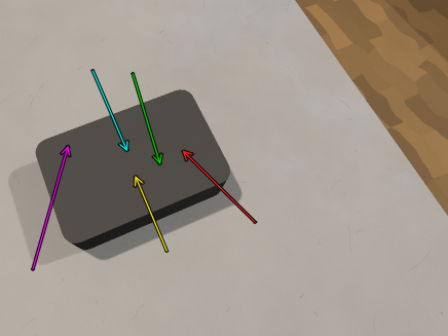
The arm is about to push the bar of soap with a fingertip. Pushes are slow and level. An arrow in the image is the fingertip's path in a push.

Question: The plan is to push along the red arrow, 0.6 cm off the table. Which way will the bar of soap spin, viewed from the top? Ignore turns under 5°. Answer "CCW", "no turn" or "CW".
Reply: CCW
